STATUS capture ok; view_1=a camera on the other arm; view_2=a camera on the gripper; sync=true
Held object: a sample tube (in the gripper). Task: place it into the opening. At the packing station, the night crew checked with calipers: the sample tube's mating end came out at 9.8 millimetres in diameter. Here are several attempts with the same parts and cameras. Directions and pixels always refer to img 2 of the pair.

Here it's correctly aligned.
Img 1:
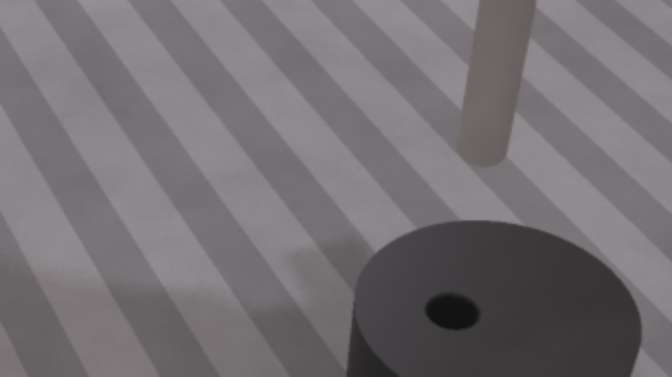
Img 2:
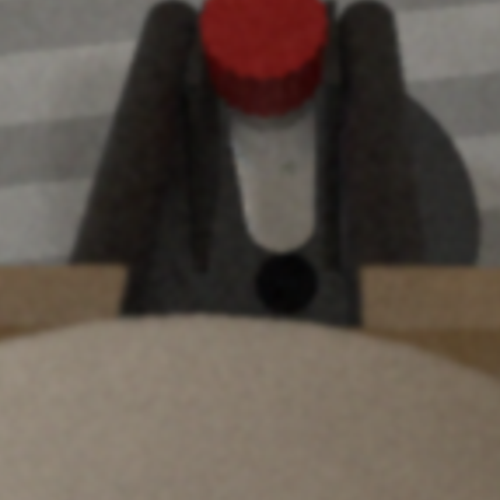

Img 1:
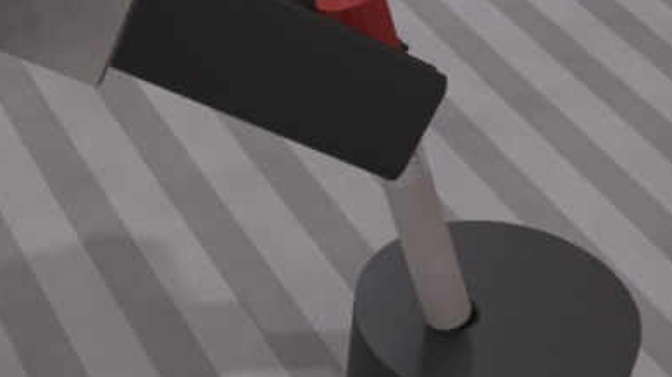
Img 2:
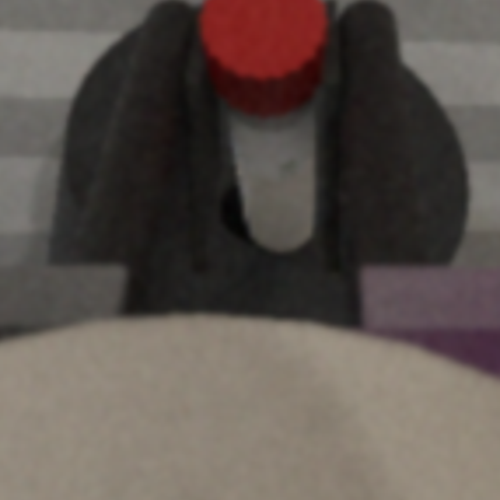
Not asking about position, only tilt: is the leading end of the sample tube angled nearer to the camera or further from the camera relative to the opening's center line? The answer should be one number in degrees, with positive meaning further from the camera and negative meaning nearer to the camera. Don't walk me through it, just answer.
20.9
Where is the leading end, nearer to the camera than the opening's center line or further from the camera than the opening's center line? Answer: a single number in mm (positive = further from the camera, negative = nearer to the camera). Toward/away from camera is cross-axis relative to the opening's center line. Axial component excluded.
-1.4
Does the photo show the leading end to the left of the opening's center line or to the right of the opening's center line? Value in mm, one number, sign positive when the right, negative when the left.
3.7
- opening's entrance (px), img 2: (257, 210)

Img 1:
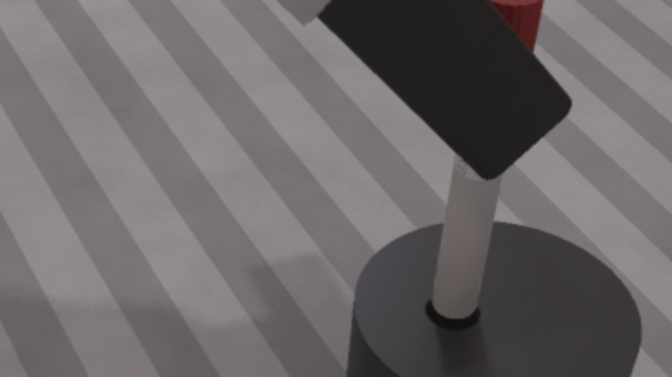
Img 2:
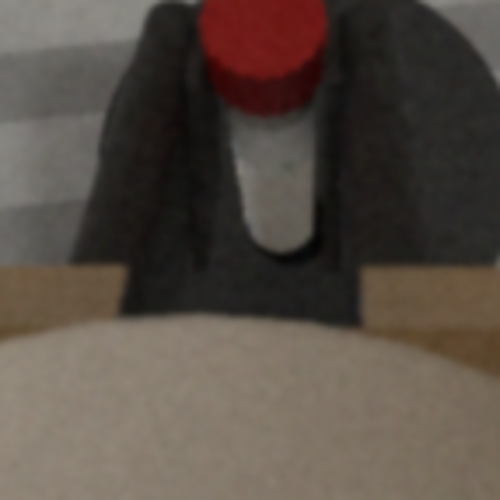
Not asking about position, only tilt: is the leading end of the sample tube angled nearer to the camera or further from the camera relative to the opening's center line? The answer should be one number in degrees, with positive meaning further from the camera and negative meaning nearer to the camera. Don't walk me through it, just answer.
0.0
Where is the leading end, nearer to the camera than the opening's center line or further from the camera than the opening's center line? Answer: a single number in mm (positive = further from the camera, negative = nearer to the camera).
1.1
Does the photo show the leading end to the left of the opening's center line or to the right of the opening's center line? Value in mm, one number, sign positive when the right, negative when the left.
-1.5
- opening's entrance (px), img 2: (292, 226)

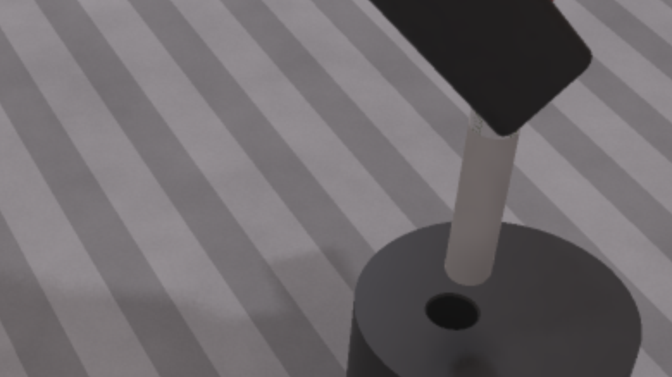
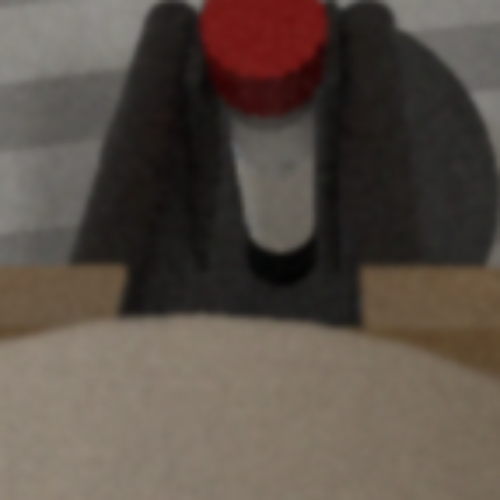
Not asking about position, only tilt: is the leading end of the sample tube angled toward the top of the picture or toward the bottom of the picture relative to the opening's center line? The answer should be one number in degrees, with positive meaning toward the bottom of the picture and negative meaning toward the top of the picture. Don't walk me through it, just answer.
0.0
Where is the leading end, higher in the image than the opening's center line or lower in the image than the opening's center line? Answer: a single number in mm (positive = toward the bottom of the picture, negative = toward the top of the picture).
-1.9
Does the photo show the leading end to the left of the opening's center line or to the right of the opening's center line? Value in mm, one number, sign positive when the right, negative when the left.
0.0
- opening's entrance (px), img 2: (282, 250)

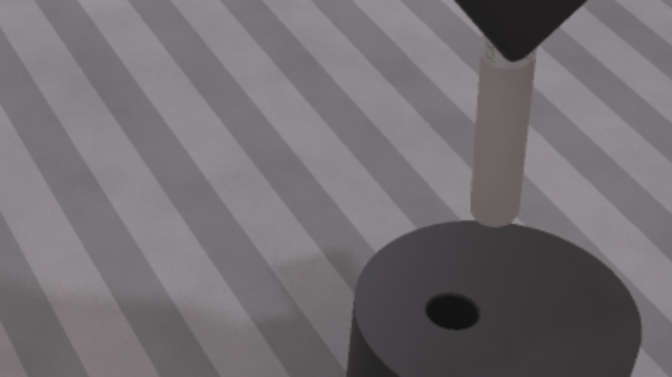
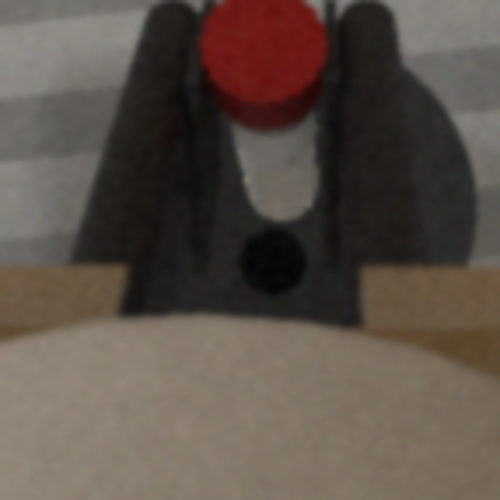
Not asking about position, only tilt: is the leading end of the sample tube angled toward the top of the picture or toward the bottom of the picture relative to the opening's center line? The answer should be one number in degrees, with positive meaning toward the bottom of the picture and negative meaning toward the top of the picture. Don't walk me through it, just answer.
-5.5
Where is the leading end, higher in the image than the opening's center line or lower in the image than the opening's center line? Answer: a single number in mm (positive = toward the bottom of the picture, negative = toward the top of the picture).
-4.2
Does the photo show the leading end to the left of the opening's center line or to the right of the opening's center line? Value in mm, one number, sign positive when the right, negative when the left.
2.0
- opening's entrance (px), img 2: (273, 260)

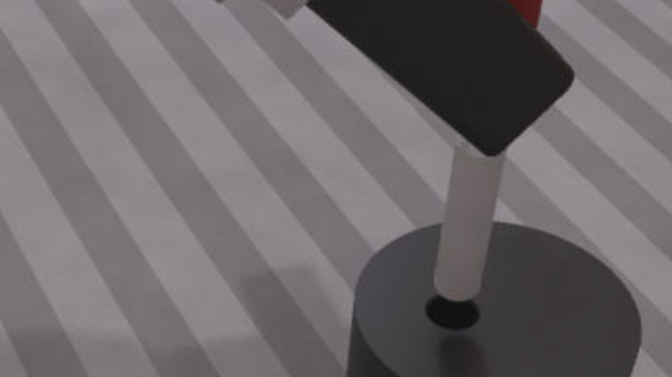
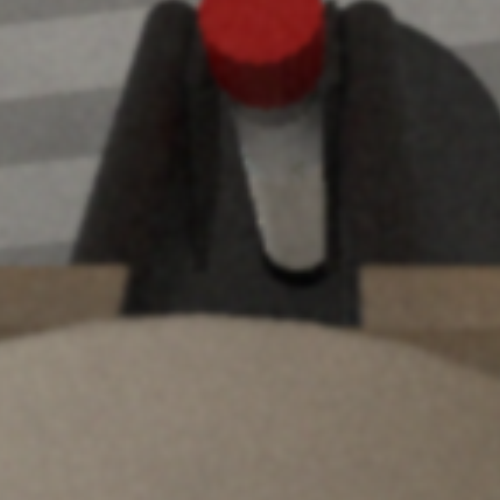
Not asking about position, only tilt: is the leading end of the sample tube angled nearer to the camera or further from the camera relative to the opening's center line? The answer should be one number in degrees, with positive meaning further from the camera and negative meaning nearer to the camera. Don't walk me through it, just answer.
0.2
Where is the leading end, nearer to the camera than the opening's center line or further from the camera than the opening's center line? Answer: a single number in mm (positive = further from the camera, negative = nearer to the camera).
-0.1
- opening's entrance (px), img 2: (300, 251)
